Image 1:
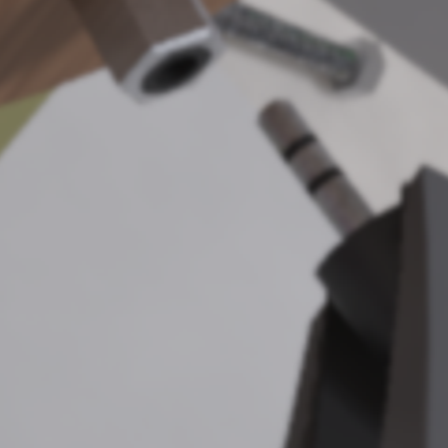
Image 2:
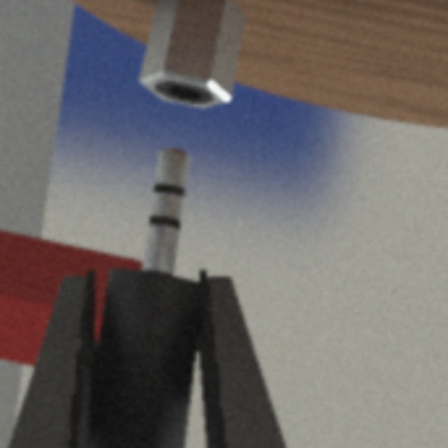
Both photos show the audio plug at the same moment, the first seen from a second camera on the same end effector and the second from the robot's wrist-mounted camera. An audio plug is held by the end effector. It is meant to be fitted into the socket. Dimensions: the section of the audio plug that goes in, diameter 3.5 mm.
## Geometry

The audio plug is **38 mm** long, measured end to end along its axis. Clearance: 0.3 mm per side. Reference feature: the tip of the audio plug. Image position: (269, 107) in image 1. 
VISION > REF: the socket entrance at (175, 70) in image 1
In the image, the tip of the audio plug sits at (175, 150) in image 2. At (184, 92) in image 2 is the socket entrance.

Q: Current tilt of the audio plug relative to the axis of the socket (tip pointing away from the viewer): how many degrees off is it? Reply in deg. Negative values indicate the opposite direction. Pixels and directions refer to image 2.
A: -2
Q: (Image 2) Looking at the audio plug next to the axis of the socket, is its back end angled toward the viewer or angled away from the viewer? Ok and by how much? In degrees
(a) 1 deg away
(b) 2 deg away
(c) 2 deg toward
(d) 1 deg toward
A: b
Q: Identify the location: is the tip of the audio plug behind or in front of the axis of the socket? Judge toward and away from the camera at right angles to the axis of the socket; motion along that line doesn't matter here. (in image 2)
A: behind
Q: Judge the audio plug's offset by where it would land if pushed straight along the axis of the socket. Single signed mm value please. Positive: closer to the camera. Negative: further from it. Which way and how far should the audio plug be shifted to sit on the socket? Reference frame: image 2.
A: 8
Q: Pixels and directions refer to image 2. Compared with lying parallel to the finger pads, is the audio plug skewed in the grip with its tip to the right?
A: yes
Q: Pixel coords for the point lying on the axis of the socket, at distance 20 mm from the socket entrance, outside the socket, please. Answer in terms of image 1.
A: (302, 280)
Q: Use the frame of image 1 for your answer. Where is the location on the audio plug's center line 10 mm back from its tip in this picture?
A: (339, 200)
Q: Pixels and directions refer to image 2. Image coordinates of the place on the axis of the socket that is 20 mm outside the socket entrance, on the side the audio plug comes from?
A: (145, 281)
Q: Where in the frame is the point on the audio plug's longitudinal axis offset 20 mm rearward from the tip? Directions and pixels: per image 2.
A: (148, 336)
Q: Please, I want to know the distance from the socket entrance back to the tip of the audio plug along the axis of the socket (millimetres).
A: 4
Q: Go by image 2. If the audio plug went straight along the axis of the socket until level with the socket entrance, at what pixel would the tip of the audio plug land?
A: (182, 115)
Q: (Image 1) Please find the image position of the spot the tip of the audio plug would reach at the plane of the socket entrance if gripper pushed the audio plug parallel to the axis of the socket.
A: (245, 67)
